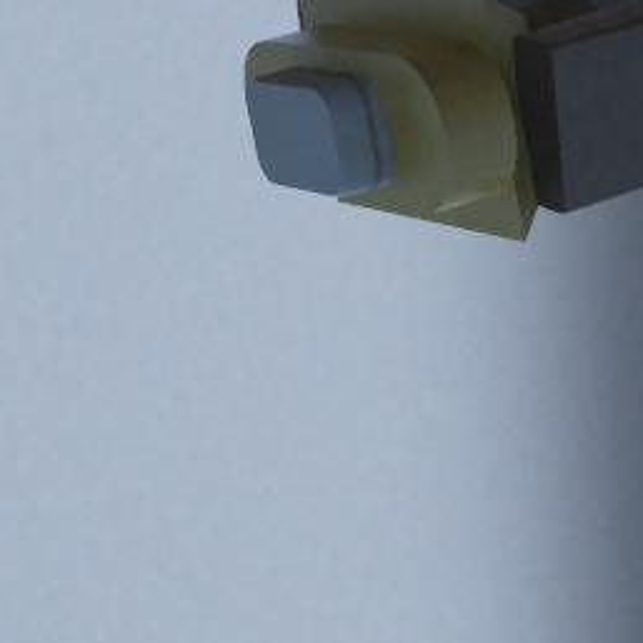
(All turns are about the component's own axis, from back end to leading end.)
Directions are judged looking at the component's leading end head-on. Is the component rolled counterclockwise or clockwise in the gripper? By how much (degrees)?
Counterclockwise, 8 deg

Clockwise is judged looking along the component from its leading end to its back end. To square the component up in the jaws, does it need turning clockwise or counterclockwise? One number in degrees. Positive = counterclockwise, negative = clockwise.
-8

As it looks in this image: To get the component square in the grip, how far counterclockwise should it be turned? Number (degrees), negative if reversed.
-8
